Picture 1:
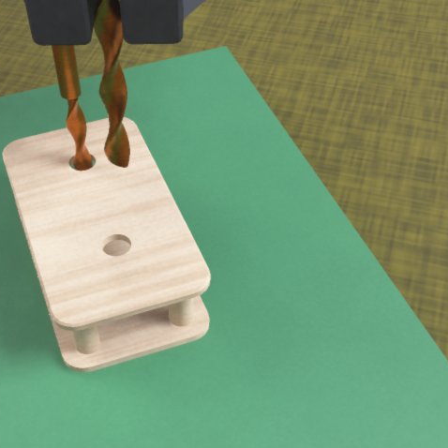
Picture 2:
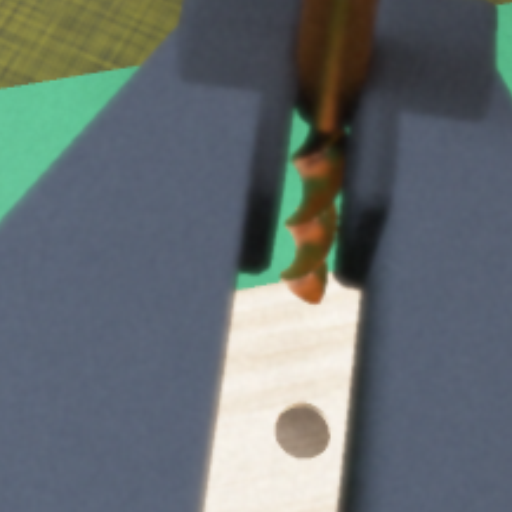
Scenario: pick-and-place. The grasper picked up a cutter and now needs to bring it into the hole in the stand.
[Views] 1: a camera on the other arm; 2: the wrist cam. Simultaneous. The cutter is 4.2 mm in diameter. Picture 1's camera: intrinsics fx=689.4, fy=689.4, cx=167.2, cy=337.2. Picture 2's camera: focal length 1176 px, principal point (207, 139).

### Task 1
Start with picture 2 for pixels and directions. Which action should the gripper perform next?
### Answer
Swing the cutter's rear end 2 deg to the right, pivoting on its lower end. Move the cutter 3.8 mm to the right and 4.7 mm nearer to the camera. Then push it straight in.
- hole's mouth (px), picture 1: (116, 245)
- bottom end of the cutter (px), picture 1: (117, 161)
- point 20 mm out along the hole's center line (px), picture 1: (105, 163)
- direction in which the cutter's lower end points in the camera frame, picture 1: [-0.01, 0.58, 0.81]
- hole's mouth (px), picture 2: (303, 430)
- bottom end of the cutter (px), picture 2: (302, 287)
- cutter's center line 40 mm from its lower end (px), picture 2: (338, 16)
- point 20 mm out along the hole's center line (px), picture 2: (324, 369)
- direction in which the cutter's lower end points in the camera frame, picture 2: [0.02, 0.49, 0.87]
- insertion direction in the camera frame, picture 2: [-0.02, 0.48, 0.87]
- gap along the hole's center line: 24.9 mm
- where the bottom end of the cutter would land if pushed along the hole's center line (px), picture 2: (280, 376)
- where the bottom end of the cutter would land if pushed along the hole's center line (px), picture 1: (129, 265)

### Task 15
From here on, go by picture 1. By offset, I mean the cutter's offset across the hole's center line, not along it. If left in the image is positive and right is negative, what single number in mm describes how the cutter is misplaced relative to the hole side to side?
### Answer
-2.1 mm
